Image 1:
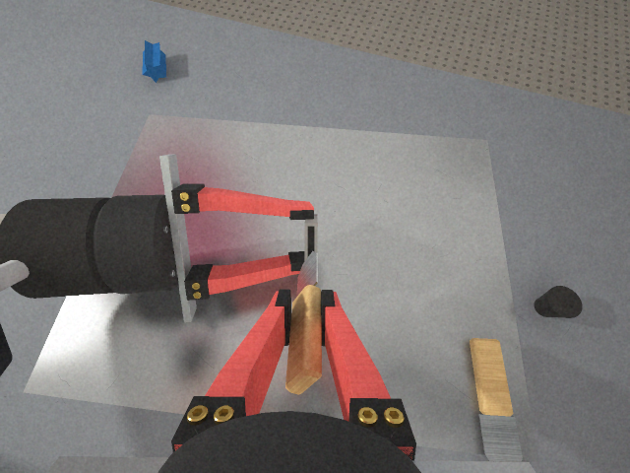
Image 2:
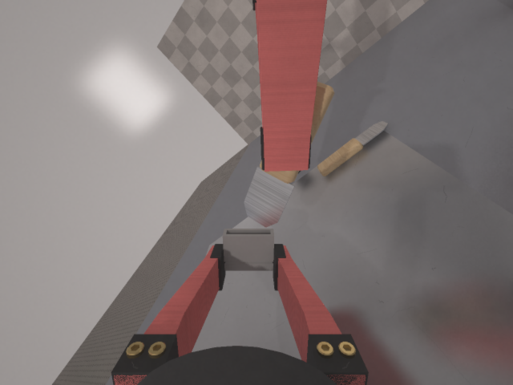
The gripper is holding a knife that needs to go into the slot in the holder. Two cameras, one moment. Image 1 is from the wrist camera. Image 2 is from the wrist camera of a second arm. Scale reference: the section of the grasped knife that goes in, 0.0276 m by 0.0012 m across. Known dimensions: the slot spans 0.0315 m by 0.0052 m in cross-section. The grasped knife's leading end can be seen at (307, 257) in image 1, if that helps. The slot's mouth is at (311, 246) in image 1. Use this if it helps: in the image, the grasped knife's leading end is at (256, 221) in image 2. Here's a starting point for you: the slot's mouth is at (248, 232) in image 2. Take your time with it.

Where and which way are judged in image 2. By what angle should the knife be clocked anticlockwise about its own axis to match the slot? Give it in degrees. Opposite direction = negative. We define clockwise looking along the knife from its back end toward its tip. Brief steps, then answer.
Across its tip, its midline runs from (247, 216) to (265, 227)
Matched to the slot, that would run from (245, 218) to (267, 224)
So it's rolled about 29° clockwise
Answer: 29
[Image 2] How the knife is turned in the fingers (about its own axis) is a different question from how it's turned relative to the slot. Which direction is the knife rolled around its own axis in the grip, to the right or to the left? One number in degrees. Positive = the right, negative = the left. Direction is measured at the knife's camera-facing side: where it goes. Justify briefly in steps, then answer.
Across its tip, its midline runs from (247, 216) to (265, 227)
Square in the fingers, that would run from (245, 218) to (267, 224)
So it's rolled about 29° to the left
Answer: -29
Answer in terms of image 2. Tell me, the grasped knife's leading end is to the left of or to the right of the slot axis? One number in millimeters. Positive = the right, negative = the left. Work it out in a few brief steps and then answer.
Tip at (256, 221), slot at (248, 232)
Gap along the axis ≈ 10.1 mm
Pushed straight in, it lands at (256, 234)
Its miss has a component of 7.9 px to the right
Scale that way ≈ 1.41 px/mm
Offset = 7.9 / 1.41 = 5.6 mm
Answer: 5.6
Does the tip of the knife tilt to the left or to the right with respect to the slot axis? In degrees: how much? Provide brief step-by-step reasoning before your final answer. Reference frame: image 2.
Tip at (256, 221)
30 mm back along its center line: (272, 183)
If it were straight, that would be at (256, 180)
The difference has a component of 15.9 px to the right
At about 1.56 px/mm, that's 15.9 / 1.56 = 10.2 mm
Its back end leans asin(10.2 / 30) = 20° that way, so its tip points to the left
Answer: 20° left
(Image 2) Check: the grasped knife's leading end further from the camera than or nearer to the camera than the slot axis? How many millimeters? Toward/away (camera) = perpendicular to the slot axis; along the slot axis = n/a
2.3 mm nearer
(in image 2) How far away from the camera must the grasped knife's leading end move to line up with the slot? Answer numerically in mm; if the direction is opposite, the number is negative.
2.3
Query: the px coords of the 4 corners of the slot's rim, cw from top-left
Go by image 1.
(307, 226), (314, 226), (314, 265), (307, 265)
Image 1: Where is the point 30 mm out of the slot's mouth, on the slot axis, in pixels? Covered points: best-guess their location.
(310, 261)
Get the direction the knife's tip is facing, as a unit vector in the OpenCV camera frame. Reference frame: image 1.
[0.01, -0.62, 0.79]
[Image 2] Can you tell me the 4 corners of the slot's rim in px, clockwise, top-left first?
(226, 230), (270, 230), (270, 234), (226, 234)
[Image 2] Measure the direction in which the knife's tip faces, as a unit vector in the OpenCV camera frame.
[-0.34, 0.86, 0.38]
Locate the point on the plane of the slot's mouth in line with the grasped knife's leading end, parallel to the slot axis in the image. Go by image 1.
(308, 252)
